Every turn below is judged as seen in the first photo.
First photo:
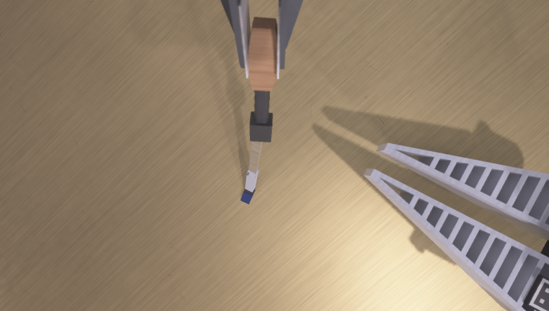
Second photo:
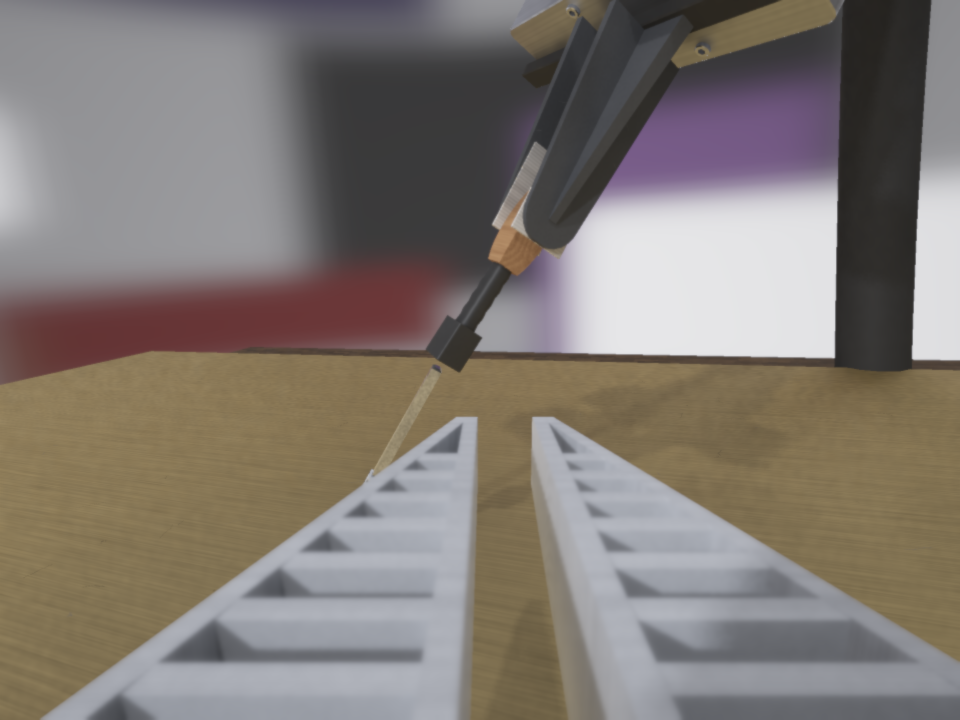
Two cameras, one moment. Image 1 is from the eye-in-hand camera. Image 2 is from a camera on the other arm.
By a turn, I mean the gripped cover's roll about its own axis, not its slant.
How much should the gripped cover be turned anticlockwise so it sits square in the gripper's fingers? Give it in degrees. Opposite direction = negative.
0
